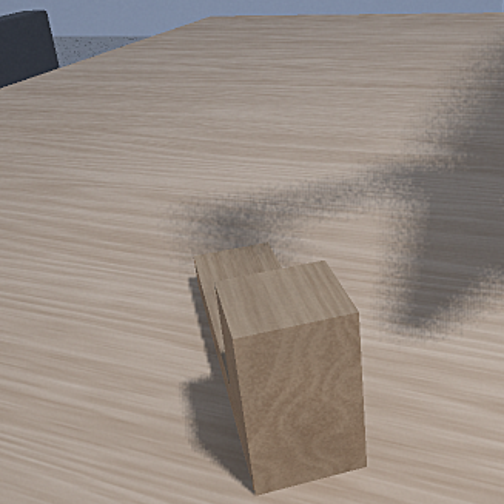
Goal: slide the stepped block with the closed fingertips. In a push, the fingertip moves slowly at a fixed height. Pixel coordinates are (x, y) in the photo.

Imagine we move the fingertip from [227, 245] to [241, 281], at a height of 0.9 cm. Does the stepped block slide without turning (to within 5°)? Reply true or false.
true
